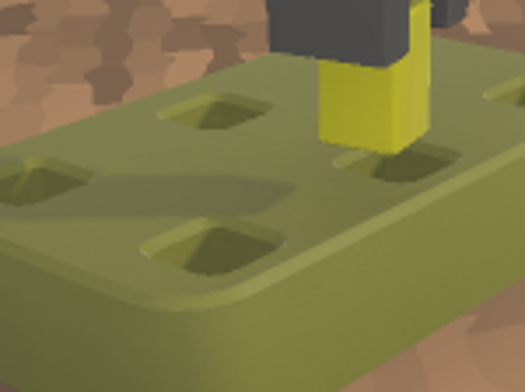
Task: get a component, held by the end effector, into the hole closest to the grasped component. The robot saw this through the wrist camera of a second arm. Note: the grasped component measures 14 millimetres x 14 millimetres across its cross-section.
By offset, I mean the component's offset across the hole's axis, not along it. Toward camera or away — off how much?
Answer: 14 mm toward the camera.

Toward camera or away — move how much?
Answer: 14 mm away from the camera.

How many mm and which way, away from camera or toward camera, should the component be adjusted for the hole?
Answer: 14 mm away from the camera.

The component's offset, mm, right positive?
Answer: -4 mm

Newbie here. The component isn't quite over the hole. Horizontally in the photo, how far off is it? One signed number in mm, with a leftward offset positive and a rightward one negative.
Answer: +4 mm

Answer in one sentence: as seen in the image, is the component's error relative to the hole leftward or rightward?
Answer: Its error is leftward.

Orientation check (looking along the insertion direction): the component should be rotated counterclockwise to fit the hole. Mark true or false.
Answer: False

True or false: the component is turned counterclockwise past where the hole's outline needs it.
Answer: True
